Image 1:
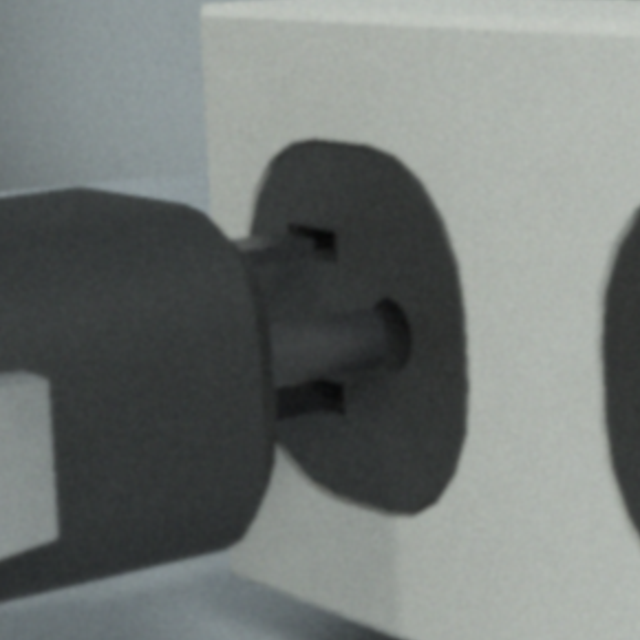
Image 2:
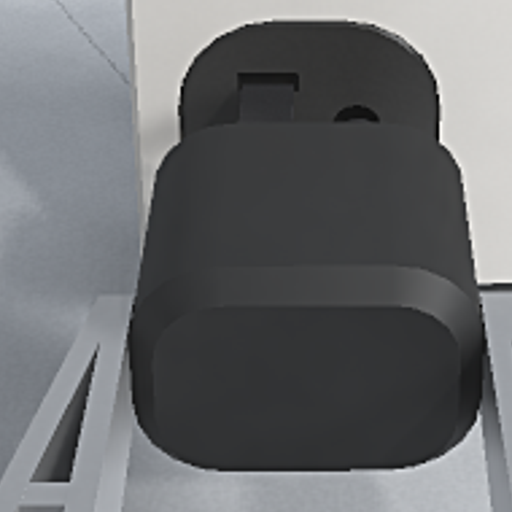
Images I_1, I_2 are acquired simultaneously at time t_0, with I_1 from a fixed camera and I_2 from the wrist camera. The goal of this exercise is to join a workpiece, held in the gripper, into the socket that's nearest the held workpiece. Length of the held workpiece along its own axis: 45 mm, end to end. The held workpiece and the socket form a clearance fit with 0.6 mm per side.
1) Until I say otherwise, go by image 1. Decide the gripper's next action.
It's lined up and straight, so slide it straight in.
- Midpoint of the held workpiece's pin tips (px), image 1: (335, 328)
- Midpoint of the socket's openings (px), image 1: (349, 325)
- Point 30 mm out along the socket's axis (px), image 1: (13, 384)
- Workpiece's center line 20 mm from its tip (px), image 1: (115, 367)
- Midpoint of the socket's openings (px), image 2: (309, 125)
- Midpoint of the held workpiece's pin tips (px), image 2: (310, 132)
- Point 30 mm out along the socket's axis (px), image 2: (307, 280)
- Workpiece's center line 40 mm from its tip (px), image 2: (307, 355)
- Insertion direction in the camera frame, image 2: [-0.02, -0.41, 0.91]
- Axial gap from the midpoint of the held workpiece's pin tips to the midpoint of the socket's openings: 1.5 mm
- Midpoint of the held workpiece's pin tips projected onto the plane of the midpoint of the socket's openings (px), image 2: (310, 125)
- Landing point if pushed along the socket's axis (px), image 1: (350, 325)
